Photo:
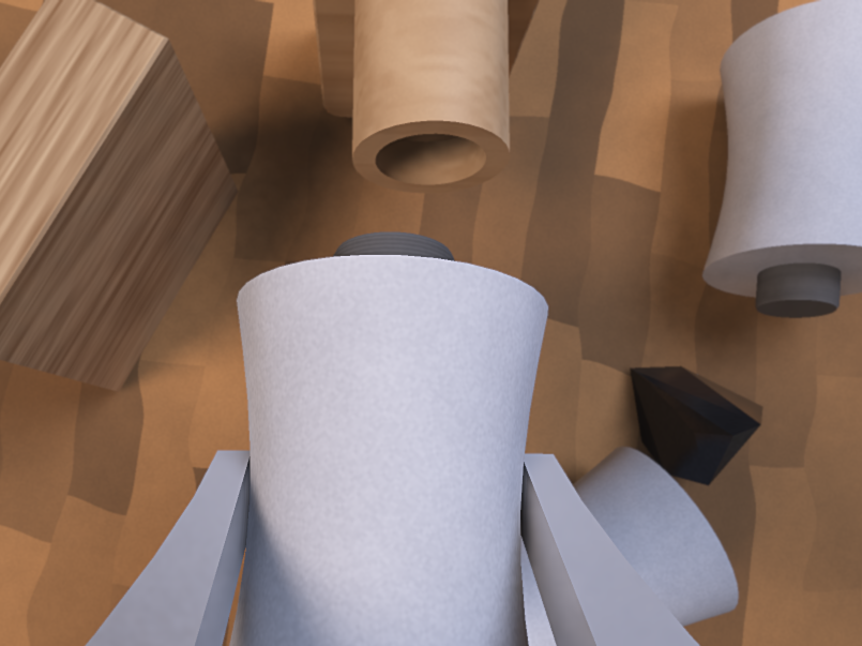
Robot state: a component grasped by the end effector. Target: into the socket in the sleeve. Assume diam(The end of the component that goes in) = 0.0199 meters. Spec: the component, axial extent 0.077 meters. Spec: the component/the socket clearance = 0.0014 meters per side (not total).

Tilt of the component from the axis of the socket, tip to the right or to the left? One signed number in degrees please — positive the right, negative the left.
1
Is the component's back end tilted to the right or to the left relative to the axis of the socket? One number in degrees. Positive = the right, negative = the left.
-1
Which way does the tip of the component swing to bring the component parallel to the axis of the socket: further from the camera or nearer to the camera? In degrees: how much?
nearer, 6°
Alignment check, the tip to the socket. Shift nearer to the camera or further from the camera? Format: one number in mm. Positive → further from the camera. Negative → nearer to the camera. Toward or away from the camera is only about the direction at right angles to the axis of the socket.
24.0
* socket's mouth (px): (430,161)
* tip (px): (393,257)
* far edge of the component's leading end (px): (395,278)
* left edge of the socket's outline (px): (375,162)
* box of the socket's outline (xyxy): [375, 133, 486, 184]
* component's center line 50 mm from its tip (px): (382,575)
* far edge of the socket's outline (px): (428,184)
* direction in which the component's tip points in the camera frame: [0.04, -0.98, 0.21]
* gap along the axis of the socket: 28.0 mm
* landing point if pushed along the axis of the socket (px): (395,96)
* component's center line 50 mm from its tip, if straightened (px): (391,571)
